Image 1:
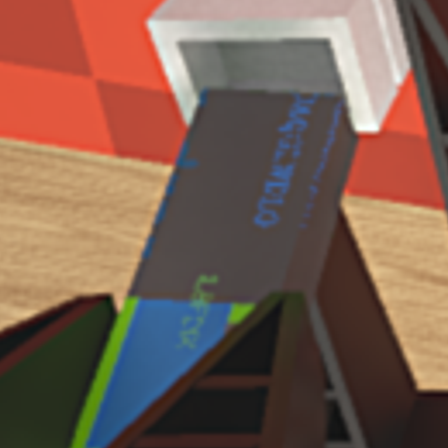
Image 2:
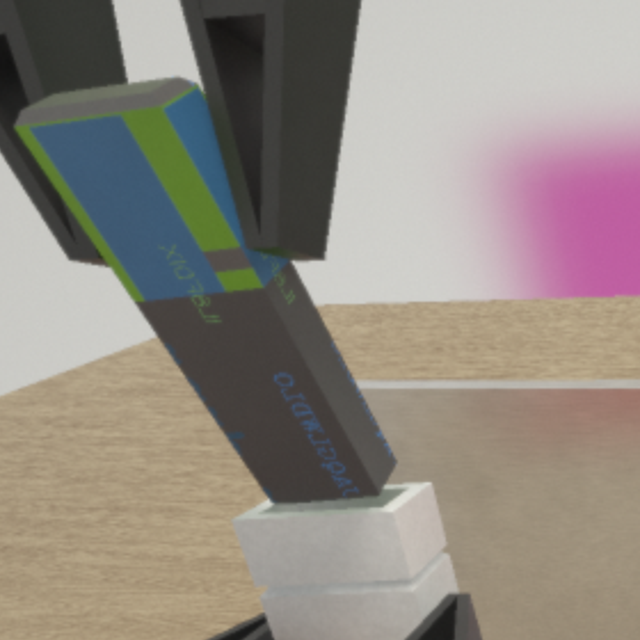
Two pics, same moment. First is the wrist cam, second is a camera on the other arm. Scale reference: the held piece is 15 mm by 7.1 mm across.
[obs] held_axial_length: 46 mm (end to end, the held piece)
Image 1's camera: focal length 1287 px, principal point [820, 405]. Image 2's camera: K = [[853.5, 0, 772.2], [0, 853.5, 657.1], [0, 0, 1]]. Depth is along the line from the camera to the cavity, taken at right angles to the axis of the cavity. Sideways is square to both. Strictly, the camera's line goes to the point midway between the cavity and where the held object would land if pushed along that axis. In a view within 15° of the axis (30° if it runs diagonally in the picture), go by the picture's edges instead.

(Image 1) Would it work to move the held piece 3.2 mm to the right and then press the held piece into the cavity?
No. That move goes the wrong way. Swing the held piece's back end 11° to the left and 17° toward the viewer, pivoting on its tip. Turn it 2° anticlockwise, as seen from its back end. Move the held piece 3.2 mm to the left. Then push it straight in.
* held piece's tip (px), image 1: [285, 106]
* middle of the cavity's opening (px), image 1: [265, 77]
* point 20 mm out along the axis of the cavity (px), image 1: [199, 173]
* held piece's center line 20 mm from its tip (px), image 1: [236, 256]
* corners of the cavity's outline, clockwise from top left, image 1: [174, 40], [330, 37], [352, 113], [203, 115]
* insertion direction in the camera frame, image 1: [0.00, -0.67, 0.75]
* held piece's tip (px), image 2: [339, 488]
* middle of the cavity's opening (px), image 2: [336, 500]
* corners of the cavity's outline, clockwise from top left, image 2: [257, 513], [292, 494], [410, 487], [383, 507]
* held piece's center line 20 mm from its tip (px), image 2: [254, 348]
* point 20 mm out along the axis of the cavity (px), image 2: [290, 346]
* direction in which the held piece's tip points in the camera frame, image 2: [0.12, 0.67, 0.73]
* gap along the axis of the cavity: 2.2 mm
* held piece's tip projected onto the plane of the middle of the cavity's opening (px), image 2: [344, 504]
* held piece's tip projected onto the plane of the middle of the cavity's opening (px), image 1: [291, 97]
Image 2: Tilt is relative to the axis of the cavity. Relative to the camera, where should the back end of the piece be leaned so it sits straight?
Away from the camera
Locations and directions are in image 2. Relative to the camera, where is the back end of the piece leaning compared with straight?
Toward the camera
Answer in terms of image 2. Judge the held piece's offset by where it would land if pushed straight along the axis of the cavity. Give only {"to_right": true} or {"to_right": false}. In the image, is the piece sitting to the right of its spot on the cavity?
{"to_right": true}
